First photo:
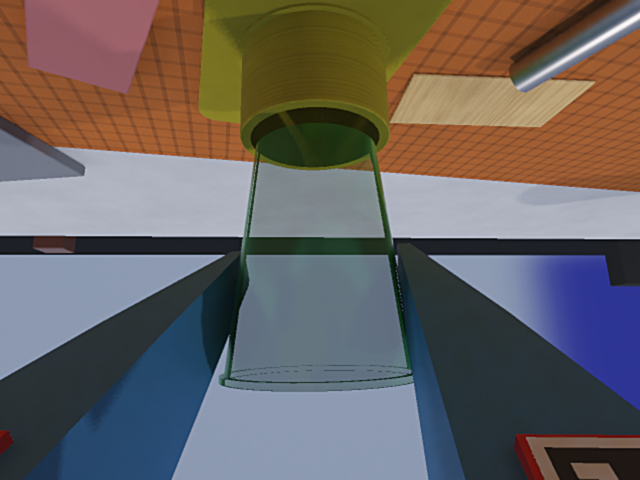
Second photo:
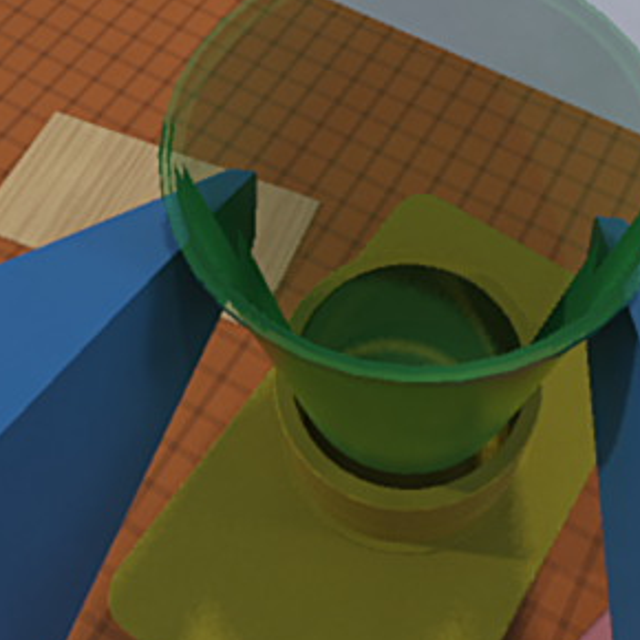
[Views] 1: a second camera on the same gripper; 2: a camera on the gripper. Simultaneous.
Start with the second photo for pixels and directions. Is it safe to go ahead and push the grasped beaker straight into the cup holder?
Yes. It's lined up and straight, so push it straight in.
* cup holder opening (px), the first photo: (315, 141)
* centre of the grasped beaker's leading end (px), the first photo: (315, 153)
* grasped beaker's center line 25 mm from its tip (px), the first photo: (316, 218)
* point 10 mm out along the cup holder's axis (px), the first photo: (315, 166)
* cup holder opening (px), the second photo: (409, 369)
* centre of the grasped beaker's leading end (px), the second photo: (409, 360)
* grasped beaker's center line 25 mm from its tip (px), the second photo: (412, 309)
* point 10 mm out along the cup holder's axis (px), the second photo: (410, 350)
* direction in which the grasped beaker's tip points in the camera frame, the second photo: [-0.03, 0.53, 0.85]
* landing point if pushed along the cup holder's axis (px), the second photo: (408, 368)
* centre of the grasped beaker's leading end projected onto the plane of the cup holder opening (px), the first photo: (315, 141)
